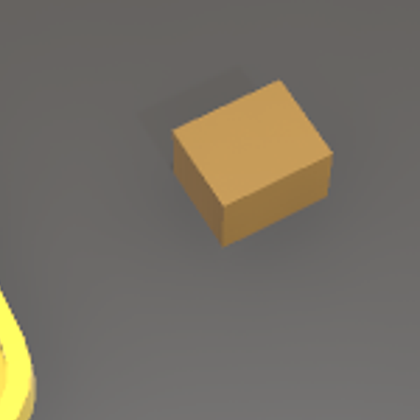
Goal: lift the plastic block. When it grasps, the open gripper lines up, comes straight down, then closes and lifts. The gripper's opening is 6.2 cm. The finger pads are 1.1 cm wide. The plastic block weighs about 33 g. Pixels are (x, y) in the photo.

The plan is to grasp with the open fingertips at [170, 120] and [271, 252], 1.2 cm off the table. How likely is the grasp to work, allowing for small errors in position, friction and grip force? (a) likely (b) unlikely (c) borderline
a
